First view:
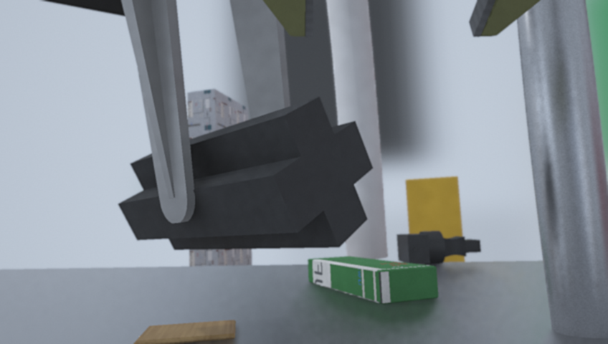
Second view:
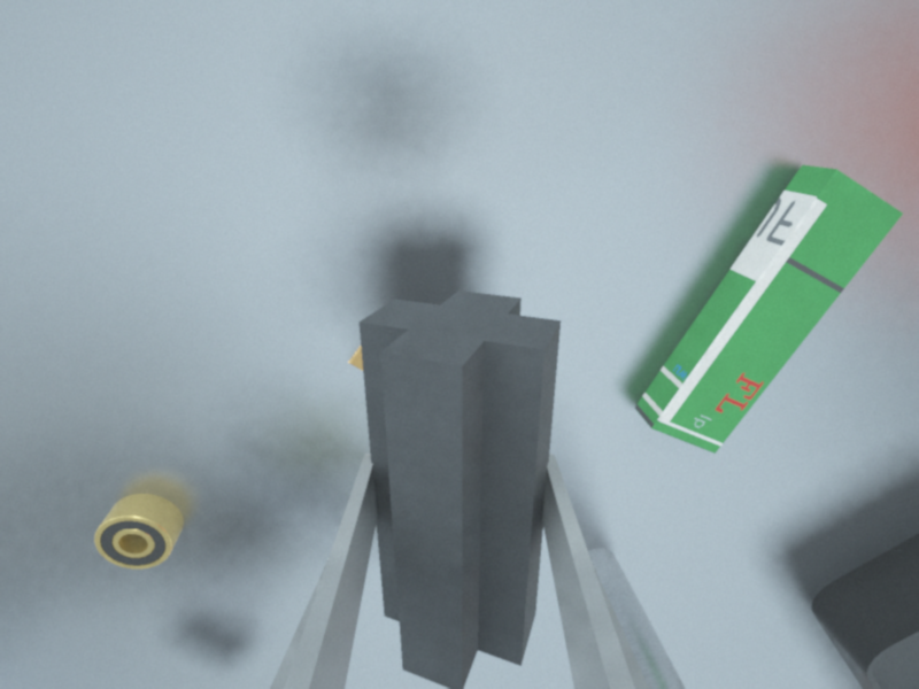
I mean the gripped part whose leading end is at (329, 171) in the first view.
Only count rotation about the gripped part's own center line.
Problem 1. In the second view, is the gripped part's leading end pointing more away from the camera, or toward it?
Away
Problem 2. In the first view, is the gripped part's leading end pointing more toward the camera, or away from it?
Toward
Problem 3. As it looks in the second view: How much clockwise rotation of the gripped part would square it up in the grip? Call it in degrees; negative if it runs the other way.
-21
